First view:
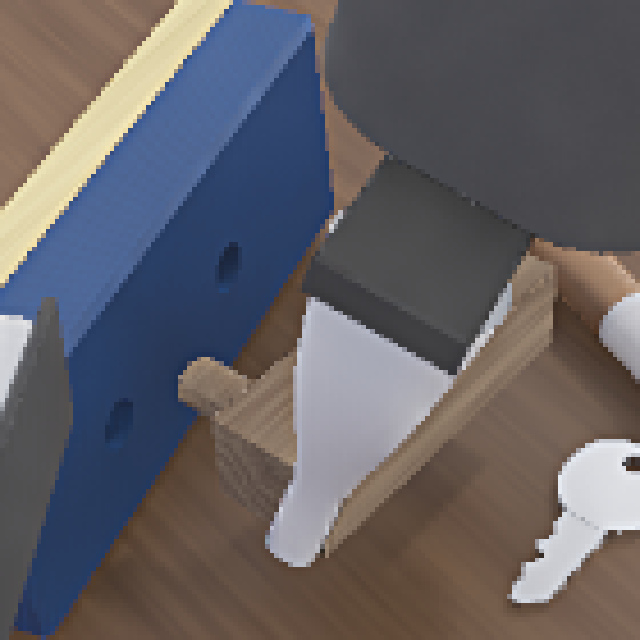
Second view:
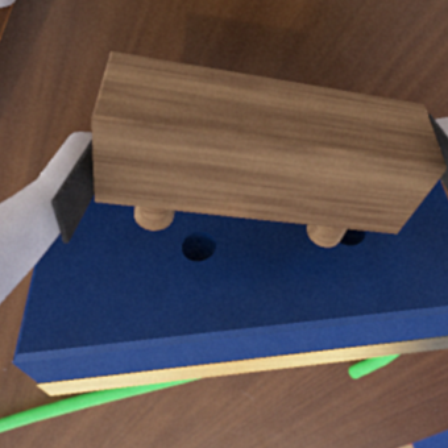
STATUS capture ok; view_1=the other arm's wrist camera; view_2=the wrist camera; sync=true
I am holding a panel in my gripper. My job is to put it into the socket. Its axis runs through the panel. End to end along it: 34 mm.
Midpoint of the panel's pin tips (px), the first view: (273, 313)
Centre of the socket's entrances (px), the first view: (176, 343)
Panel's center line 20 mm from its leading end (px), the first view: (371, 366)
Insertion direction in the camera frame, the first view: [-0.92, -0.27, 0.29]
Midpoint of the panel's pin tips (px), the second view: (241, 225)
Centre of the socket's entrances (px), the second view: (274, 238)
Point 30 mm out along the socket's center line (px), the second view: (272, 159)
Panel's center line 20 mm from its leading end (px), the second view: (262, 165)
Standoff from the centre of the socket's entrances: 14.5 mm
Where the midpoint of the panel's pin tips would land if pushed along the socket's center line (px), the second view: (245, 257)
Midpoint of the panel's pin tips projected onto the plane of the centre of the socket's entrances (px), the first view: (193, 292)

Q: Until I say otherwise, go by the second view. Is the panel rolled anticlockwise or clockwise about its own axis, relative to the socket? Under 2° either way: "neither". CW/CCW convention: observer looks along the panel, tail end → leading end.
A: Clockwise

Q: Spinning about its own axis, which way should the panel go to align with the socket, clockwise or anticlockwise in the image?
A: It should go anticlockwise.

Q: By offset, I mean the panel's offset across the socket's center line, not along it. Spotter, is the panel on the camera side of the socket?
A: Yes

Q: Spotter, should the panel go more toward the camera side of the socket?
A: No

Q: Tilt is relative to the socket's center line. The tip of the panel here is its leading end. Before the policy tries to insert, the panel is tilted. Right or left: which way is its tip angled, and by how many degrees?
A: Left, 15 degrees

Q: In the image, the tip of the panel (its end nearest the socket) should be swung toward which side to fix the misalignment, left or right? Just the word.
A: right

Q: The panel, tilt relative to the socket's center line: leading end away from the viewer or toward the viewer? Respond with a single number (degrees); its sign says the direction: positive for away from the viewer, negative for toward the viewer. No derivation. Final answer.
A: -1

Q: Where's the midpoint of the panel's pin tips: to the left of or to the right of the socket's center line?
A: Left

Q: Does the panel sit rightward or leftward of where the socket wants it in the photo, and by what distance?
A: Leftward, 7.4 mm

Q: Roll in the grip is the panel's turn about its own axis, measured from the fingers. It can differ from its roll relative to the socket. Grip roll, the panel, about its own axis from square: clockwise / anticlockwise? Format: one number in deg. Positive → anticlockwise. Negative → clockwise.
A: 0
